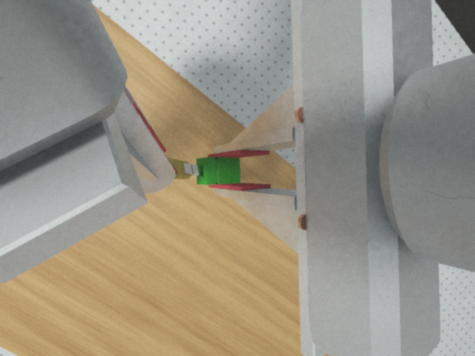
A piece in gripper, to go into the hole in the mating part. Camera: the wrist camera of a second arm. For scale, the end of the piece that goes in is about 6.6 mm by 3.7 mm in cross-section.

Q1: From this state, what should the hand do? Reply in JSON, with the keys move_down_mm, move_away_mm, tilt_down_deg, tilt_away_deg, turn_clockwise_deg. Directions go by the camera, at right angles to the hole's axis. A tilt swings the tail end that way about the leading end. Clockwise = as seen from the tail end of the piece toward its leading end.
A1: {"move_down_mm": 0.0, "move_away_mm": 0.0, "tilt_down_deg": 8, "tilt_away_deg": 0, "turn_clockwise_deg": 33}

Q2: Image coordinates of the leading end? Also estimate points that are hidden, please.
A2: [196, 171]

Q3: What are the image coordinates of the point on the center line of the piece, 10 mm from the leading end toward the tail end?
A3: [179, 169]

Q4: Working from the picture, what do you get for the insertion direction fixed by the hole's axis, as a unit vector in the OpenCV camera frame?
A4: [0.82, -0.02, 0.57]

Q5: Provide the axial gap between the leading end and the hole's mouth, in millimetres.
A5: 2.9 mm

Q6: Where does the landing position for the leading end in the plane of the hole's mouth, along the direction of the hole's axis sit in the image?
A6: [201, 171]

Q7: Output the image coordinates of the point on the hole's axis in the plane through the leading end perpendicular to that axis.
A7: [196, 171]

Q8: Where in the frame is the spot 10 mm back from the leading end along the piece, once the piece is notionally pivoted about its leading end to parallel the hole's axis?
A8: [179, 172]

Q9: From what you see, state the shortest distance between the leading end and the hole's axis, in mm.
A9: 0.1 mm
